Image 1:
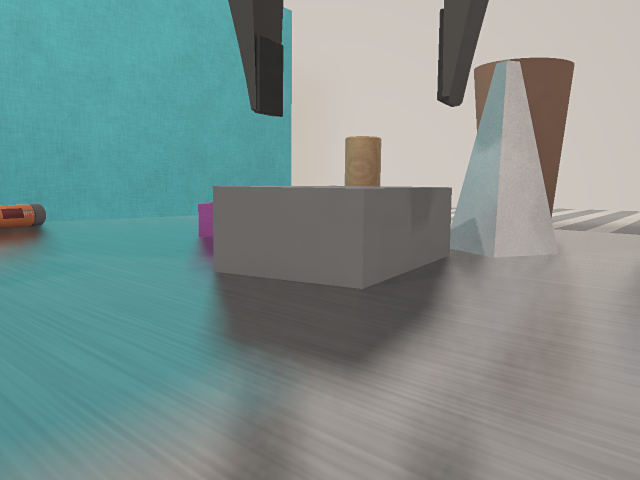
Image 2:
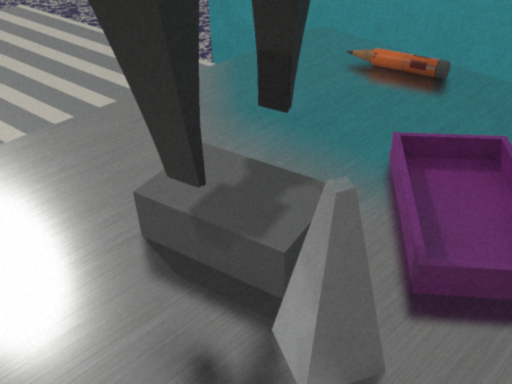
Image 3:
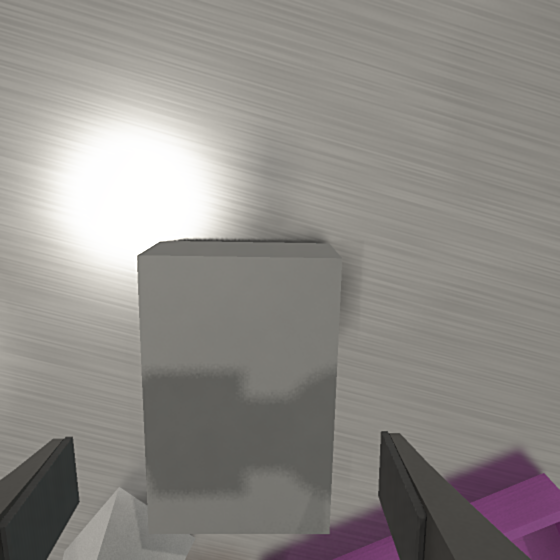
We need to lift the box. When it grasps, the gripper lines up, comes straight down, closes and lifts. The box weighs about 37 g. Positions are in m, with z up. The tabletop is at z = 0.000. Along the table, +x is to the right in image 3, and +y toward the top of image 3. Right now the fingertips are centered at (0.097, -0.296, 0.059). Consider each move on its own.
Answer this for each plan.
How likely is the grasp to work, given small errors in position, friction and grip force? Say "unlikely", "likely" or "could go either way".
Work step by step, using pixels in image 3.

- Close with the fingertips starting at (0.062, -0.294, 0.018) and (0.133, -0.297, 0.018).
Open fingertips: (126, 385) and (352, 392)
Their height above the table: 0.018 m
Way in: clear.
The fingers overlap it by 0.012 m from their tips.
Width at the pads: 0.056 m
Once gripped, the pads press on it head-on.
Weight: about 37 g
Center of mass: (242, 383), 0.000 m horizontally from the middle of where it's gripped
The pads can hold that.
Answer: likely

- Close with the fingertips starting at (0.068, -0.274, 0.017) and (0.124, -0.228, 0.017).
Open fingertips: (145, 324) and (325, 172)
Their height above the table: 0.017 m
Way in: a finger hits the box at (154, 358).
Answer: unlikely

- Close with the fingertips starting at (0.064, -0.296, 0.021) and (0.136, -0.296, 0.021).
Open fingertips: (134, 396) and (362, 393)
Their height above the table: 0.021 m
Way in: clear.
The fingers overlap it by 0.009 m from their tips.
Width at the pads: 0.056 m
Once gripped, the pads press on it head-on.
Weight: about 37 g
Center of mass: (242, 383), 0.001 m horizontally from the middle of where it's gripped
The pads can hold that.
Answer: likely

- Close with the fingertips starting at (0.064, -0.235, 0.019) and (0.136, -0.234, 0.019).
Open fingertips: (119, 197) and (366, 195)
Their height above the table: 0.019 m
Way in: clear.
Between the pads: nothing. They close 0.006 m to the side of it.
Answer: unlikely

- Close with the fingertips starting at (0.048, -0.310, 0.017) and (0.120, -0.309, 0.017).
Open fingertips: (87, 431) and (308, 427)
Their height above the table: 0.017 m
Way in: a finger hits the box at (312, 422).
Answer: unlikely
